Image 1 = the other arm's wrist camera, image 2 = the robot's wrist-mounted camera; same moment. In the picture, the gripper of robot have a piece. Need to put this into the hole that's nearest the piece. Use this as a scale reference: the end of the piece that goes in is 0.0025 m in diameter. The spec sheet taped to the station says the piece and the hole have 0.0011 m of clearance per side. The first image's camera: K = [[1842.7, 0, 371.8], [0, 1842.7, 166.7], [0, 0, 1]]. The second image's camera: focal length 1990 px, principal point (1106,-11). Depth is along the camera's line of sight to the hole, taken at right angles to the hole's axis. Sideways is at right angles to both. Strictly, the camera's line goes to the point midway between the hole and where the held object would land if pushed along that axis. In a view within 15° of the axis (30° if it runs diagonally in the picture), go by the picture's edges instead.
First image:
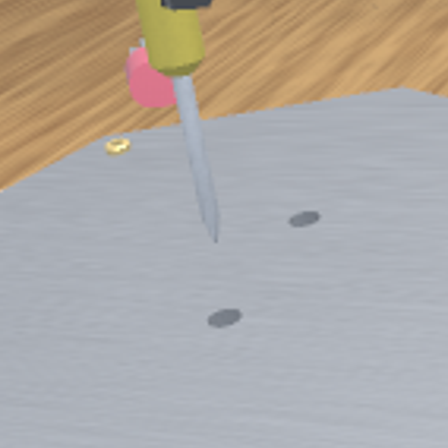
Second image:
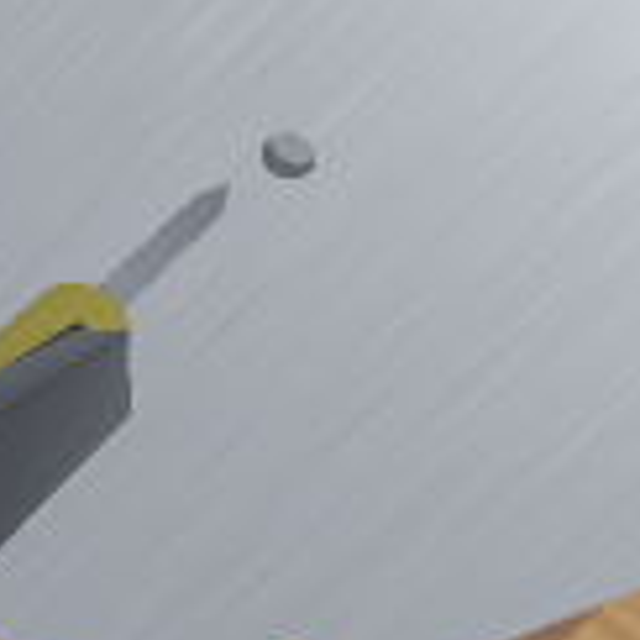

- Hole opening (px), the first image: (224,318)
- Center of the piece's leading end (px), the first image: (216,242)
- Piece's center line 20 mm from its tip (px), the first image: (186,100)
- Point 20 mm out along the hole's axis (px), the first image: (192,187)
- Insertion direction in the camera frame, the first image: [0.17, 0.88, 0.43]
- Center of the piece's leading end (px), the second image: (227,187)
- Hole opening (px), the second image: (288,155)
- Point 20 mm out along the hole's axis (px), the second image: (227,265)
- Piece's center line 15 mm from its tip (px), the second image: (146,264)
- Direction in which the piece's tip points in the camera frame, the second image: [0.00, -0.31, 0.95]
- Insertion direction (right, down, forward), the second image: [-0.13, -0.37, 0.92]
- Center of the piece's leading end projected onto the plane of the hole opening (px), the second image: (257,137)
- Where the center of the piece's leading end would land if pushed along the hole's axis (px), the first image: (231,305)

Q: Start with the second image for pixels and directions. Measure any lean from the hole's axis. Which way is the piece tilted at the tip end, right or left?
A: Right

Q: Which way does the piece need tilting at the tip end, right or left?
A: Left

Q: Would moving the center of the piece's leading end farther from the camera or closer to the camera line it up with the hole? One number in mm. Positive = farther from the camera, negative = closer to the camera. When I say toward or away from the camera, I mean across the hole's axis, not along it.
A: +0.4
